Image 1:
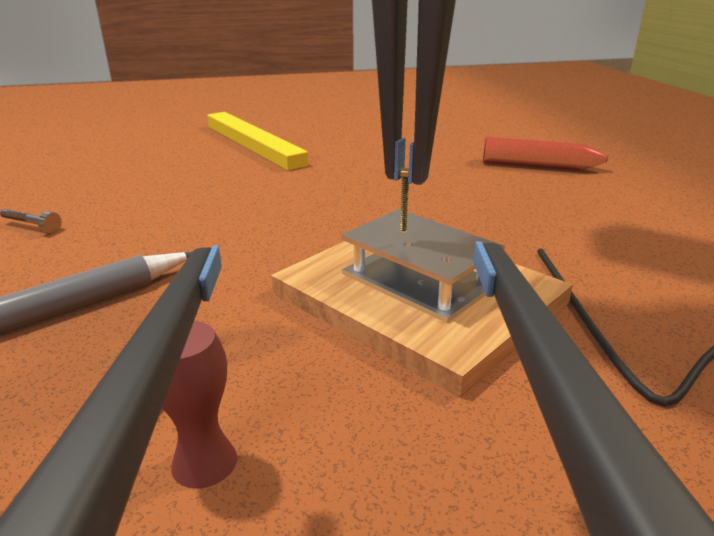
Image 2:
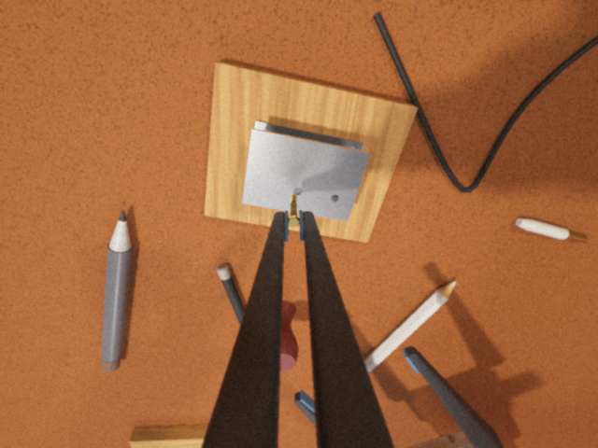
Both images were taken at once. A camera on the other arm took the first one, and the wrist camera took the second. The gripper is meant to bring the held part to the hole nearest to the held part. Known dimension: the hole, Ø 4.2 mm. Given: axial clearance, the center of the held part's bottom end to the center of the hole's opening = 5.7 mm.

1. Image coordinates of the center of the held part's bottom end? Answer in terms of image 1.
(403, 230)
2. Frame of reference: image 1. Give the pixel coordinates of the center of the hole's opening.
(407, 244)
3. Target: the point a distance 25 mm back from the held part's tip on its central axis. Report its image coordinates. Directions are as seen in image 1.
(405, 172)
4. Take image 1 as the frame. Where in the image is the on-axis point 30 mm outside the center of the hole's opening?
(410, 174)
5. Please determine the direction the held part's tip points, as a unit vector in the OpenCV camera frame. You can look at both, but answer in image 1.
[0.01, 0.88, 0.48]
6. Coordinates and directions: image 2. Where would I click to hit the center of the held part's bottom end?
(293, 196)
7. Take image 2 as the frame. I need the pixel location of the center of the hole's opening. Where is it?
(297, 191)
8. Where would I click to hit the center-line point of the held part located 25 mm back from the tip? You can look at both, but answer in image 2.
(293, 221)
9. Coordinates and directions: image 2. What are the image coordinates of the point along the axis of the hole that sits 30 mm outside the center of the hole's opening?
(298, 220)
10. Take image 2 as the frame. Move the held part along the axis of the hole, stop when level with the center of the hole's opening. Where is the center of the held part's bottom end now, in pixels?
(293, 191)
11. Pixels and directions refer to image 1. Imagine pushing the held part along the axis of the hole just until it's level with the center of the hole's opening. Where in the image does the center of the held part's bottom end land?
(403, 243)
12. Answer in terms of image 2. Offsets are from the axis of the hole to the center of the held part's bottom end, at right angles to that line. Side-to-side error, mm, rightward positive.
-2.1 mm
